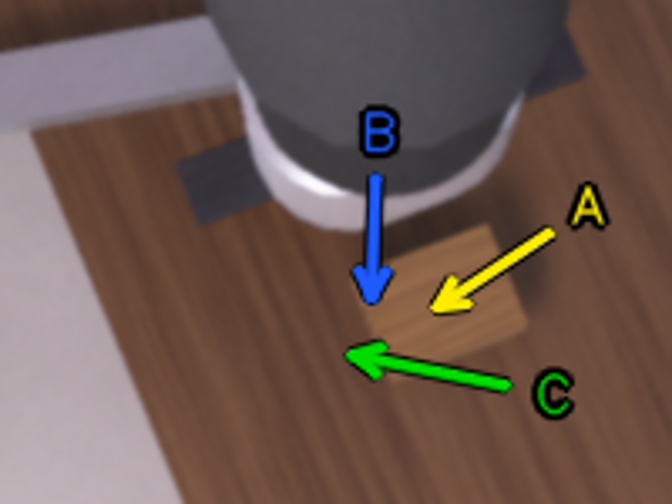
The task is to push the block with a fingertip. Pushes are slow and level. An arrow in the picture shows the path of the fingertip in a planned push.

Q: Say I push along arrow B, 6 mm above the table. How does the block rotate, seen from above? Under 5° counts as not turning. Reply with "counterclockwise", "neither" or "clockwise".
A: counterclockwise
